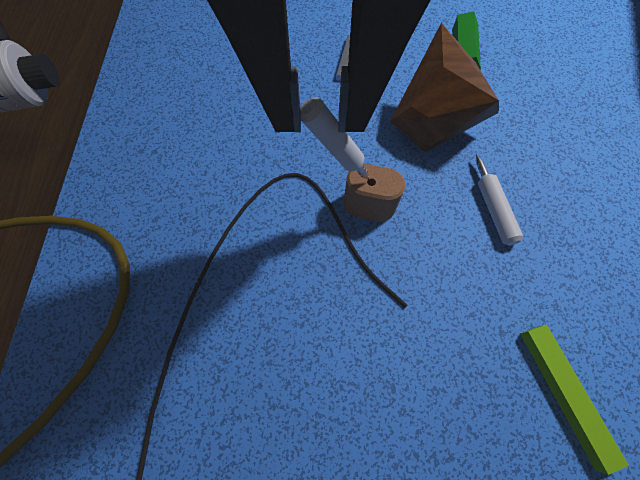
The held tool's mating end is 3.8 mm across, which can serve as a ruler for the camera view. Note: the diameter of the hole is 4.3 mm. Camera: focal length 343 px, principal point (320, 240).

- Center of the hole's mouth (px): (371, 182)
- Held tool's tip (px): (368, 179)
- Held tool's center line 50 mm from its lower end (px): (316, 116)
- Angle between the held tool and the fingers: 30°
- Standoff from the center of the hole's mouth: 2.0 mm
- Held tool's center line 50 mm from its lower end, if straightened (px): (387, 100)
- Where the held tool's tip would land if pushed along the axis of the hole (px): (368, 181)
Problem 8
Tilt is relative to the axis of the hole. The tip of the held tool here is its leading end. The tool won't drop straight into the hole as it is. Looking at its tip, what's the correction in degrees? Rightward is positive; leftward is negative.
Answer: -28°
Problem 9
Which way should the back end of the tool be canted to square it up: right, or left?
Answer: It should be canted right.
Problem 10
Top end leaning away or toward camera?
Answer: toward
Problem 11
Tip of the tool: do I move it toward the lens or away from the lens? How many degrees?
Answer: Toward the lens, 10°
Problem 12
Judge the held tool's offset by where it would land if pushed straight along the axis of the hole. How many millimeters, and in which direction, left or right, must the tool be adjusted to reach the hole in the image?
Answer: 1.6 mm, right
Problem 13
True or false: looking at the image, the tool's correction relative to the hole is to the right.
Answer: True
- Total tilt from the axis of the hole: 30°
